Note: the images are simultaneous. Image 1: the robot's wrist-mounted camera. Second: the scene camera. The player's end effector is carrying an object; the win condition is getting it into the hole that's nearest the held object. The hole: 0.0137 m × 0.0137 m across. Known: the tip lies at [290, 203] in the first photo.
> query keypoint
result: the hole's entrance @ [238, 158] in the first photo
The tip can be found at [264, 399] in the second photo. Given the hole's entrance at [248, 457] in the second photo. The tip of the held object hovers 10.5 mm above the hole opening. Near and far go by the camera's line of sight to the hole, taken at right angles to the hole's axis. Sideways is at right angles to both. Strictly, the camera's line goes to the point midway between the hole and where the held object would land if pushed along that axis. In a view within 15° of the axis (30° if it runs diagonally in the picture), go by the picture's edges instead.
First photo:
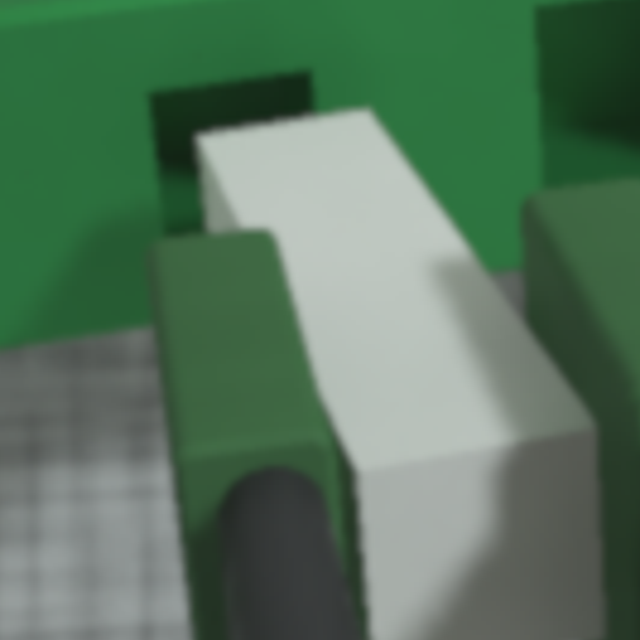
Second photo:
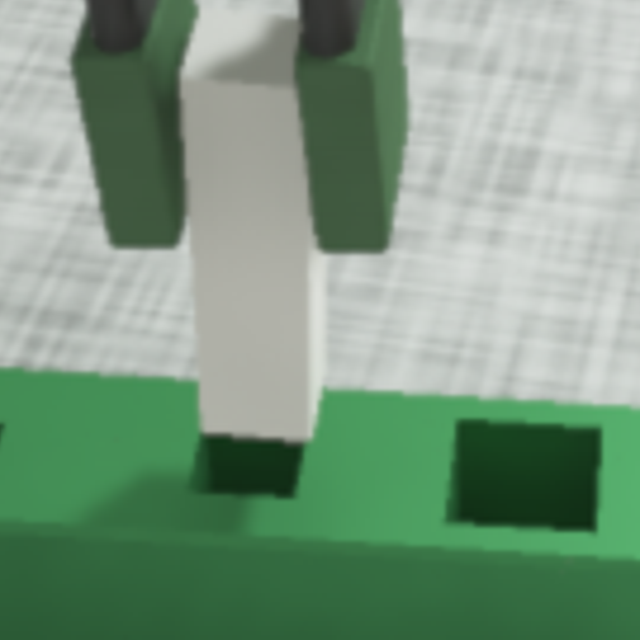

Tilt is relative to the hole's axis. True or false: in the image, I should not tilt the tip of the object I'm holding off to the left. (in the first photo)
True
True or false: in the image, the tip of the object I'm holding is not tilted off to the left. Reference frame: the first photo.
False
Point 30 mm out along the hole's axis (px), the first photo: [301, 316]
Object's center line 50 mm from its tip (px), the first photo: [475, 538]
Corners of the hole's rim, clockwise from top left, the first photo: [147, 91], [312, 68], [325, 222], [165, 246]
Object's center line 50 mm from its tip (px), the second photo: [253, 63]
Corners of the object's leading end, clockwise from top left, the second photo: [219, 358], [324, 368], [311, 441], [201, 431]
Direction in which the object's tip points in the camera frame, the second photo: [-0.09, 0.70, 0.71]
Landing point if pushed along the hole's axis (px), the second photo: [269, 459]
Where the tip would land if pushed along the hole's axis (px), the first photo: [269, 154]
